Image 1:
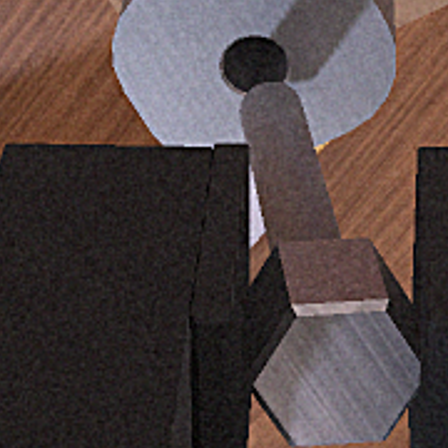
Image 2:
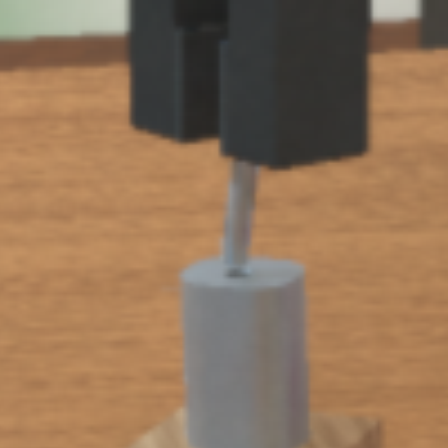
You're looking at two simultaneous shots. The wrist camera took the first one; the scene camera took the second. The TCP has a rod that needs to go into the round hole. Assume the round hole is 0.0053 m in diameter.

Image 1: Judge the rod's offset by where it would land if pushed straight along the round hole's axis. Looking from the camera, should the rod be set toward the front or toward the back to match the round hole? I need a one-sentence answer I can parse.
It should be set toward the front.
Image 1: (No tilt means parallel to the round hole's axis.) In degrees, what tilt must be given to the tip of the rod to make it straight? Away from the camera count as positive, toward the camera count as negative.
-5°
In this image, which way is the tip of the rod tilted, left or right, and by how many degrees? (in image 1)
Left, 8 degrees
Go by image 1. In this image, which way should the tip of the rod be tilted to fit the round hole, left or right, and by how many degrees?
Right, 8 degrees
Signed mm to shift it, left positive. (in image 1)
1.5 mm
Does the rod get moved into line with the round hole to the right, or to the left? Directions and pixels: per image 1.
left
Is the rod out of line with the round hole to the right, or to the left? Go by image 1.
right
